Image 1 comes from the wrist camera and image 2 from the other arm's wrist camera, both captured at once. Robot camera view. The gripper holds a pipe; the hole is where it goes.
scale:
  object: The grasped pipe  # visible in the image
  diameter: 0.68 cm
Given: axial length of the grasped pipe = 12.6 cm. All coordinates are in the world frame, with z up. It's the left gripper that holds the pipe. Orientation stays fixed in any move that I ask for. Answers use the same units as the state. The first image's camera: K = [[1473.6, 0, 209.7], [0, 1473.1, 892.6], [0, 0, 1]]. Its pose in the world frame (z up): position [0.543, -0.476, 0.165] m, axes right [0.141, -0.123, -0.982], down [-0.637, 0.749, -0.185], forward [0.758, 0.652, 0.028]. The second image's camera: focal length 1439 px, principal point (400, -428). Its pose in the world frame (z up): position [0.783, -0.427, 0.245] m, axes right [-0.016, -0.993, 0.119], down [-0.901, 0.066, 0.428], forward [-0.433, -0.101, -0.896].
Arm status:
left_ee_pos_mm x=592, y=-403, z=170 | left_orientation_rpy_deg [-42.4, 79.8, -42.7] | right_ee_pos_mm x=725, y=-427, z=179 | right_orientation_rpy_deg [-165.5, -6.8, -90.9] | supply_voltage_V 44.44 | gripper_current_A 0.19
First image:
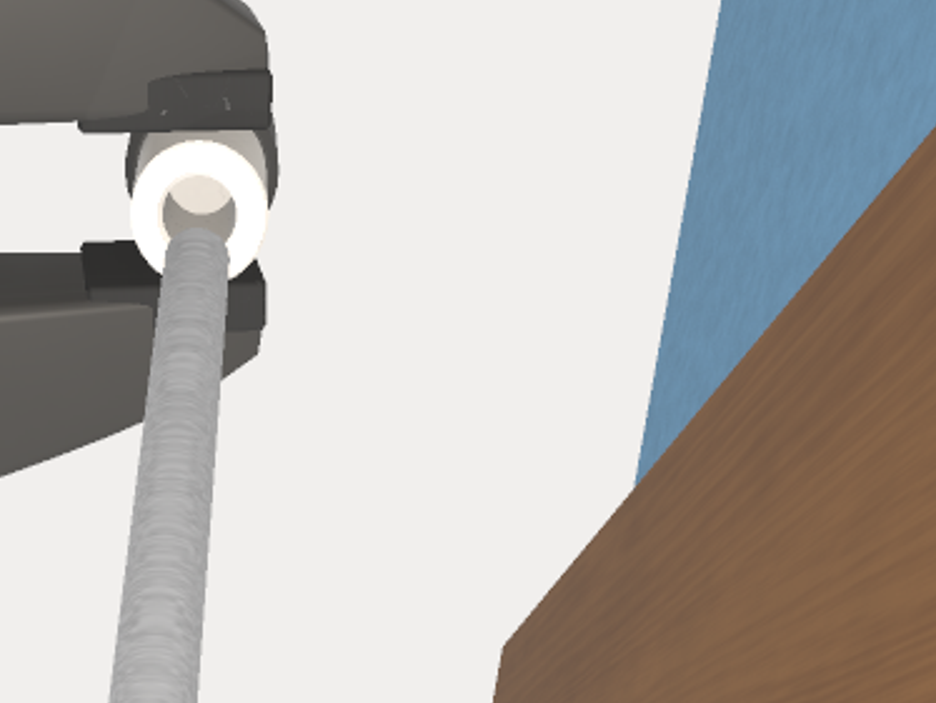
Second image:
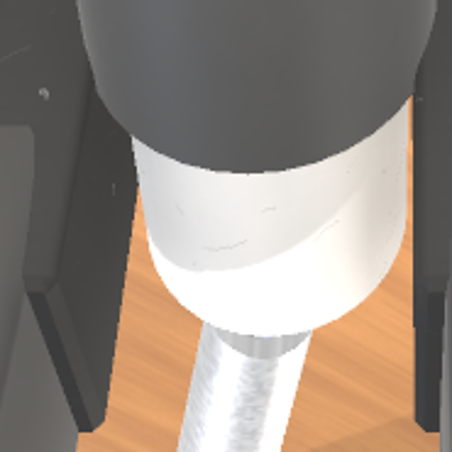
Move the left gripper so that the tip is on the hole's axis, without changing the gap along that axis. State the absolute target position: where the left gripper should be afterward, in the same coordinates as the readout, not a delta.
x=592, y=-404, z=170
